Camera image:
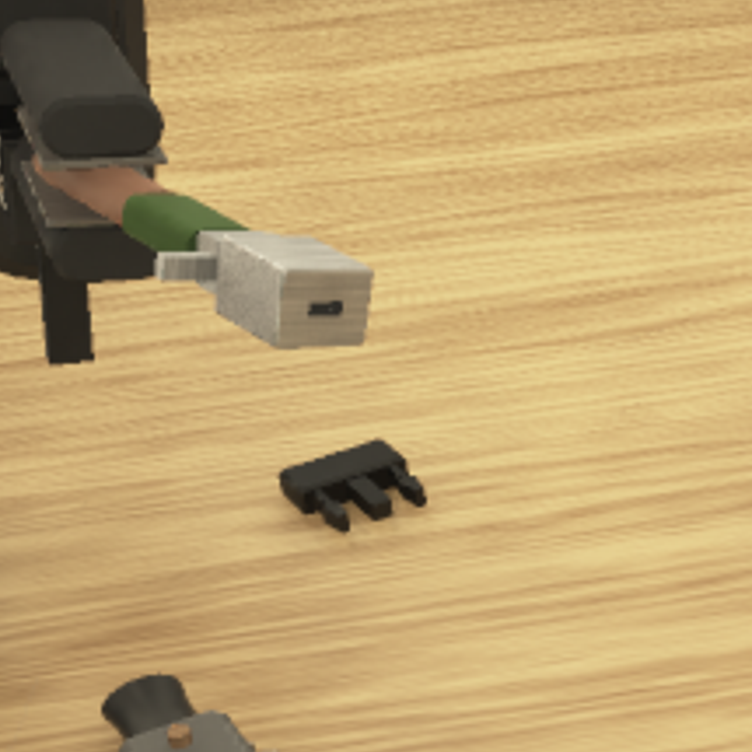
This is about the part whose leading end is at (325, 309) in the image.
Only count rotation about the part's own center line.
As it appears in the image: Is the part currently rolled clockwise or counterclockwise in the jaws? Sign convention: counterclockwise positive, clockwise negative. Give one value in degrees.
-10
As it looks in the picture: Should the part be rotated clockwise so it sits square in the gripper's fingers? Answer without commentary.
No
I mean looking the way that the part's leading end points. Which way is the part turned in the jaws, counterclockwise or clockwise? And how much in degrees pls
10° counterclockwise
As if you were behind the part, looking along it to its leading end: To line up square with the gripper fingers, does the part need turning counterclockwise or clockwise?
Clockwise
